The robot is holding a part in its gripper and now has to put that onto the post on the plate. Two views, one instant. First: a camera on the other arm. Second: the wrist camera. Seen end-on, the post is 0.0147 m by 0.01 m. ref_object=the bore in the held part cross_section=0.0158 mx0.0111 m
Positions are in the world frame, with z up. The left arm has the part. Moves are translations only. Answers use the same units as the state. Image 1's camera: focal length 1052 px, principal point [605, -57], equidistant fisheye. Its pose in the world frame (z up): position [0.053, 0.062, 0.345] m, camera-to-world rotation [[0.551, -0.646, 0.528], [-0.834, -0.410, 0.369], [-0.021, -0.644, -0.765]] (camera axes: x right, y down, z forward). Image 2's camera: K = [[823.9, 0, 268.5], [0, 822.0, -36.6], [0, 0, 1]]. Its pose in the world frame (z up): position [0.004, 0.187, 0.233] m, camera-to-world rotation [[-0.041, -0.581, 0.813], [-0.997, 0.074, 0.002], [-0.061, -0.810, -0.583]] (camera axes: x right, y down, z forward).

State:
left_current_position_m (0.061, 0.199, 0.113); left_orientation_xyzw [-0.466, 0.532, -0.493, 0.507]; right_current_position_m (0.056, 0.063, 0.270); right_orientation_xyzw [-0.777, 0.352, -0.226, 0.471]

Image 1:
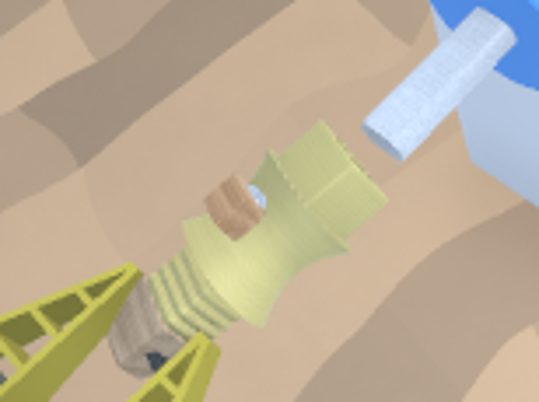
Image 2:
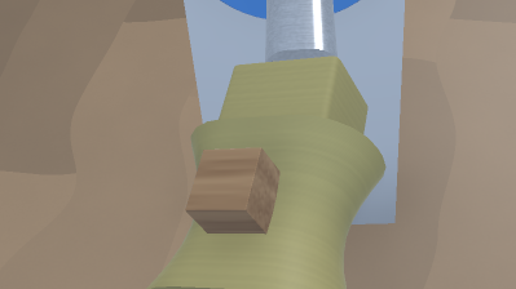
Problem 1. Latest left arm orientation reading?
[-0.466, 0.532, -0.493, 0.507]
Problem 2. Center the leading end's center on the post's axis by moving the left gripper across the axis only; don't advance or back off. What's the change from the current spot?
(0.000, 0.000, -0.003)
